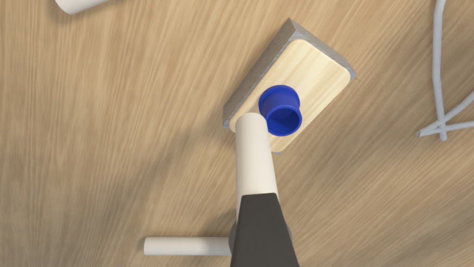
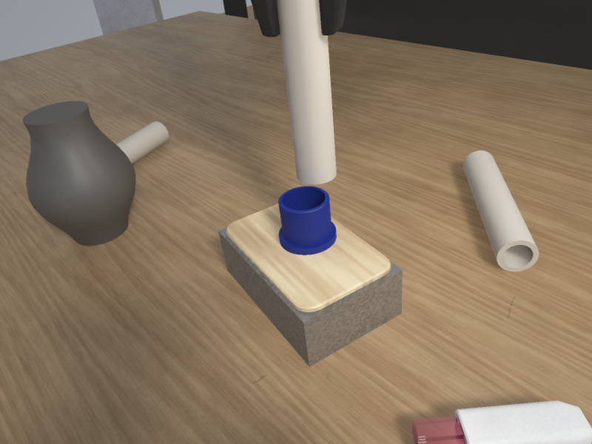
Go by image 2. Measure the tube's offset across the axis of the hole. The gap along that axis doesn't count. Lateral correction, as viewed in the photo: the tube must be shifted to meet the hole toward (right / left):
Left
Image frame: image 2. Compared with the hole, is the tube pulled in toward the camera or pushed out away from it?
Pushed out
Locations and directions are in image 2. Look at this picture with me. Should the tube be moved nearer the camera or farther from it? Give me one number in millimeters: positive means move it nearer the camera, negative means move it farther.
+18.2 mm
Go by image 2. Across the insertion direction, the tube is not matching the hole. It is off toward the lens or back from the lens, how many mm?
Back from the lens, 18.2 mm.
